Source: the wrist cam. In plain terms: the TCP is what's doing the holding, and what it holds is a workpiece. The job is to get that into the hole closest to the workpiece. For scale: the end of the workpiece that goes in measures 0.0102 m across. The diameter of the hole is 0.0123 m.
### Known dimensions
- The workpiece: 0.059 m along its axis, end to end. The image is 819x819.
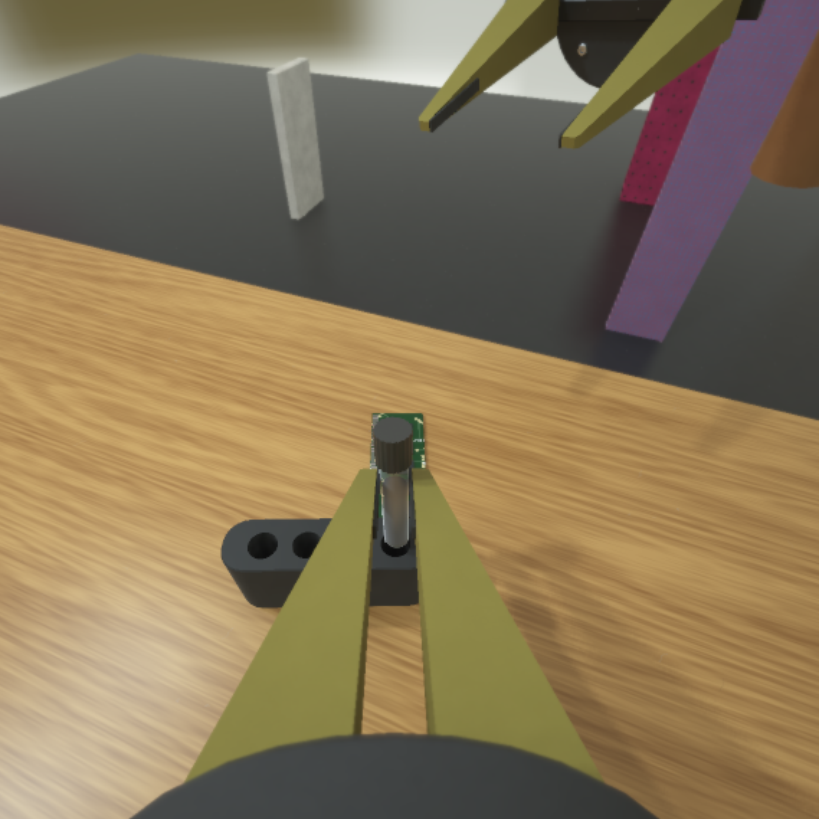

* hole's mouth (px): (395, 543)
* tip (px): (396, 538)
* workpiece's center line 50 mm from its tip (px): (393, 449)
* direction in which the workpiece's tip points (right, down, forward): [0.03, 0.70, 0.71]
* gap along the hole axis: 1.8 mm
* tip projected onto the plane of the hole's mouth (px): (396, 540)
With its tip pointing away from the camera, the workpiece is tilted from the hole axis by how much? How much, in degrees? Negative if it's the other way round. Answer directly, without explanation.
-6
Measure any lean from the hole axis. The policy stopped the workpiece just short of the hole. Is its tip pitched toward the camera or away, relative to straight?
Its tip is pitched toward the camera.
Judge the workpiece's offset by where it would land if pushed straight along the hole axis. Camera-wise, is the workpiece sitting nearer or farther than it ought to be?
farther
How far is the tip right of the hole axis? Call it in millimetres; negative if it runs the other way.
+0.4
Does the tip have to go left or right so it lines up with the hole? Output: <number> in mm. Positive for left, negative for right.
+0.4
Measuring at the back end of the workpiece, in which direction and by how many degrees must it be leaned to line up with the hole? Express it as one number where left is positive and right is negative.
-2°
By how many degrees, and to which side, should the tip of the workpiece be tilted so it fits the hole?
2° to the left
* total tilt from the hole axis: 6 deg
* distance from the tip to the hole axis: 1.5 mm
